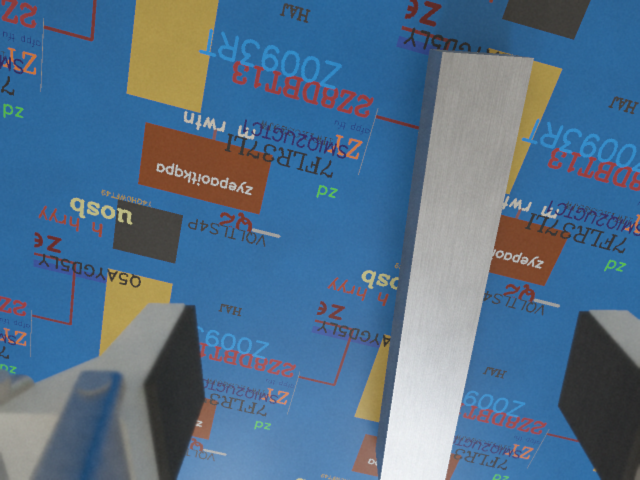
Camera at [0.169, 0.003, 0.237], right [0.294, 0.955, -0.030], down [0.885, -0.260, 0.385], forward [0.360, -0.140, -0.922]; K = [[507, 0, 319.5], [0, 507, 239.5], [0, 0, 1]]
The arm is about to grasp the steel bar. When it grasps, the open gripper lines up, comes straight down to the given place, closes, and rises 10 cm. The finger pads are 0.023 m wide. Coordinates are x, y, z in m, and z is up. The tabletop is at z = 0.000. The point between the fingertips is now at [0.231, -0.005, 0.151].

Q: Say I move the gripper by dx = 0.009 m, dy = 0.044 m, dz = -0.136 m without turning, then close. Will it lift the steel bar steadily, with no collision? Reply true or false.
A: false
